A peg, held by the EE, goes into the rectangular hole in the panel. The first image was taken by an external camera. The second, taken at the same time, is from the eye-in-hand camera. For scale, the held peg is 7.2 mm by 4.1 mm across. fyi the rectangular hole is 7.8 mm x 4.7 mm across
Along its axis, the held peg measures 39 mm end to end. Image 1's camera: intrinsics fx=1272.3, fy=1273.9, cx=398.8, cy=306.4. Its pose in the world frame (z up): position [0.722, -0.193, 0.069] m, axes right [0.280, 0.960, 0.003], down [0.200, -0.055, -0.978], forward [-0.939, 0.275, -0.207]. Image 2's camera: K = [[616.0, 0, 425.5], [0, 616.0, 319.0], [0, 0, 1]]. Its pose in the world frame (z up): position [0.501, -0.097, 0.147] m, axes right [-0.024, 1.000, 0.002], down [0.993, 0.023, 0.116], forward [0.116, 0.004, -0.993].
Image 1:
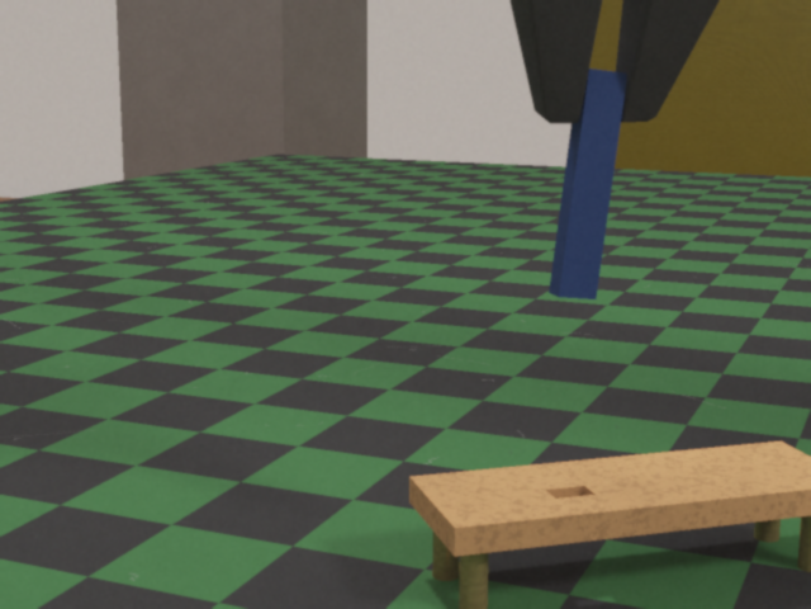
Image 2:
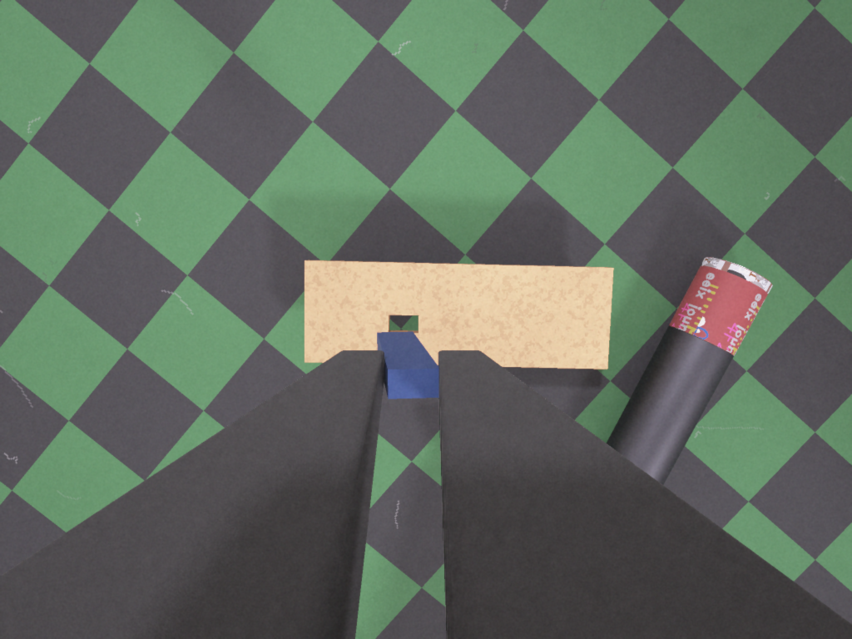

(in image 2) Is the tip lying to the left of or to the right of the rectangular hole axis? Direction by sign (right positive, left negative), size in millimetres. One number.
-0.4

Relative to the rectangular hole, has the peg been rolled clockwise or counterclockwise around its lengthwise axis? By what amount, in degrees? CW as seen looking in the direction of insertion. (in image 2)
1° counterclockwise

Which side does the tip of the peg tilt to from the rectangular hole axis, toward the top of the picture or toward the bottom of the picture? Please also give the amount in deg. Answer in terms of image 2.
0°

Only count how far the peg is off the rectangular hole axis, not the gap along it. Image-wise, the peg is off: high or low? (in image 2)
High

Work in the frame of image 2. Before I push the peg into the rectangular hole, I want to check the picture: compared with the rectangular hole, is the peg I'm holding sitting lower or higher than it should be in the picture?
higher

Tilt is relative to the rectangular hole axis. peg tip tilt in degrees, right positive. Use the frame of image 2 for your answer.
-7

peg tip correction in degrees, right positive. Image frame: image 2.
7
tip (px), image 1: (572, 296)
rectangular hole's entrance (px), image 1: (570, 492)
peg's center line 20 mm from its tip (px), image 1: (587, 182)
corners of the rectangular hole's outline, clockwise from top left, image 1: (545, 489), (584, 485), (595, 494), (555, 498)
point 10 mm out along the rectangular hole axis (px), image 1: (572, 439)
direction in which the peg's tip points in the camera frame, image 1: [-0.11, 0.98, 0.17]
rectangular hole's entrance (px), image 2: (403, 324)
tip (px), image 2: (395, 342)
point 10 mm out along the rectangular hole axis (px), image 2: (402, 329)
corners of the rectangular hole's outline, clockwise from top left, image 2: (388, 314), (418, 315), (418, 333), (388, 332)
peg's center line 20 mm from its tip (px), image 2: (403, 359)
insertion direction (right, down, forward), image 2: [0.00, -0.12, 0.99]
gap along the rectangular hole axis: 36.0 mm
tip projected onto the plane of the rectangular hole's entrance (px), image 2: (401, 320)
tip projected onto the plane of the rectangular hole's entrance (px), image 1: (566, 490)
